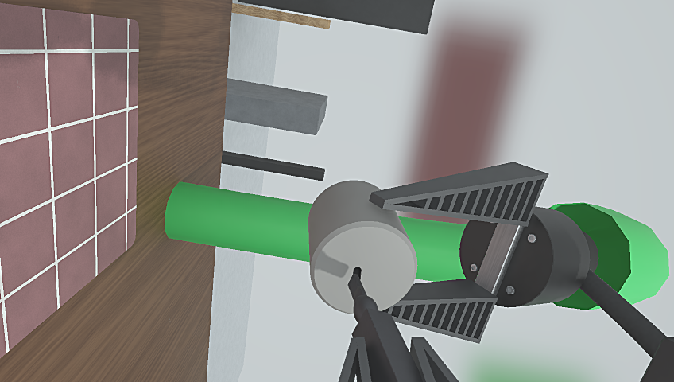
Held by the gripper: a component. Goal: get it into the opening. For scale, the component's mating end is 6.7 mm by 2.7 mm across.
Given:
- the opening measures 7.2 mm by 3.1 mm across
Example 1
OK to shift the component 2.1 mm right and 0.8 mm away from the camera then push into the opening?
Not yet. Swing the component's rear end 7 degrees left and 4 degrees toward the camera, pivoting on its leading end. Twist it 20 degrees counterclockwise, as seen from its rear end. Then make that move, and guide it straight in.
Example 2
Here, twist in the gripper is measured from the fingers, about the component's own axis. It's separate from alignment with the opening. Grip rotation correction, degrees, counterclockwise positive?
+24°
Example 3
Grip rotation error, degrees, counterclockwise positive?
-24°
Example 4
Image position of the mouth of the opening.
(356, 274)
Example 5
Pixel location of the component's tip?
(352, 280)
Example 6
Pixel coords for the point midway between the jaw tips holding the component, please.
(386, 349)
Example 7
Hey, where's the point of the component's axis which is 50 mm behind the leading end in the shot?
(392, 375)
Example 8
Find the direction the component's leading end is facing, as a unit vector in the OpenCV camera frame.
[-0.21, -0.40, 0.89]
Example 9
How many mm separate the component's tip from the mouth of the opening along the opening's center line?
4.5 mm
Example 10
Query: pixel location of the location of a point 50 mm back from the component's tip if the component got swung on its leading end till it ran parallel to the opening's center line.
(371, 372)
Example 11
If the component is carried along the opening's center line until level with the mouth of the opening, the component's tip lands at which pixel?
(351, 274)
